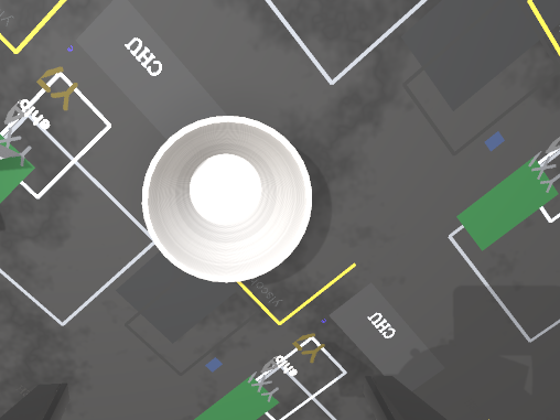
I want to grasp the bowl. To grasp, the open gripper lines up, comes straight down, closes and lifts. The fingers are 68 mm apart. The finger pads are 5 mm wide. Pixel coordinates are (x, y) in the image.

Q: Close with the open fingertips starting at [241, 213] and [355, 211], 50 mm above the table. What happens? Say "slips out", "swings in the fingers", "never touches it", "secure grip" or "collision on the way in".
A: never touches it
